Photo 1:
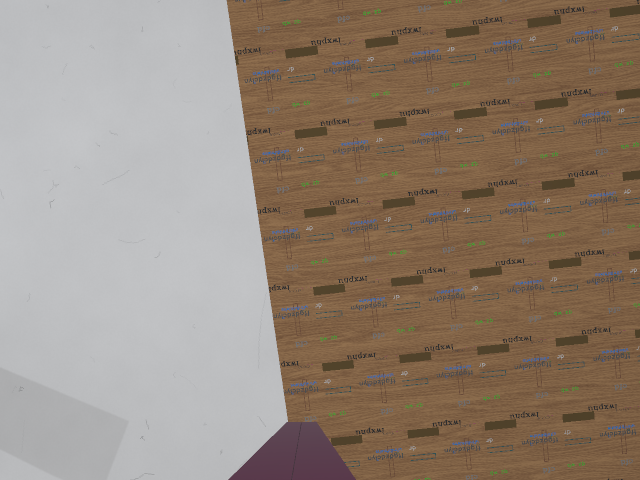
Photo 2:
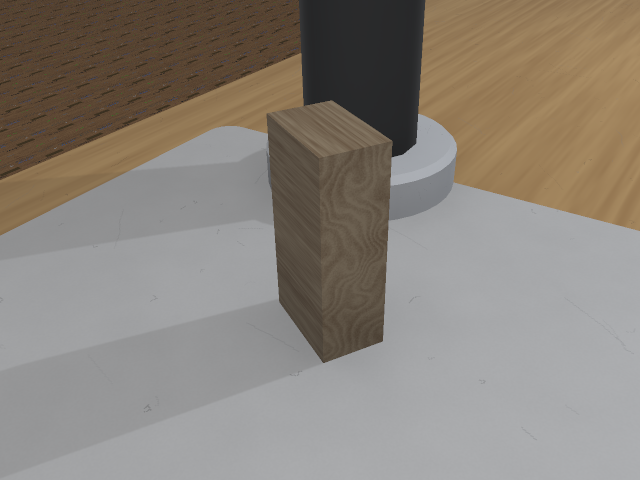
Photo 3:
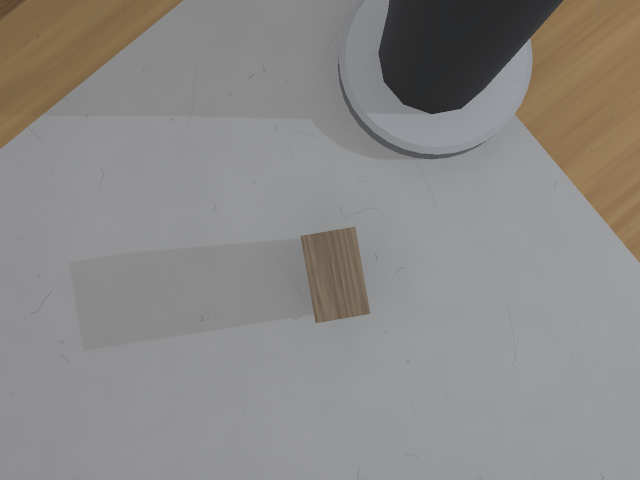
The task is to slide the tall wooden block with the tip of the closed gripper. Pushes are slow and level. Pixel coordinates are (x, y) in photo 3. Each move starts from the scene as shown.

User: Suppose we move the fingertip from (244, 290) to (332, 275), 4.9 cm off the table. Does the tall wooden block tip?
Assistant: Yes

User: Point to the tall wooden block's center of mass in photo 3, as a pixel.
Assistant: (333, 274)

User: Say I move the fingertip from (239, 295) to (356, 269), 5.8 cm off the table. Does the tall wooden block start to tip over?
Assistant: Yes.
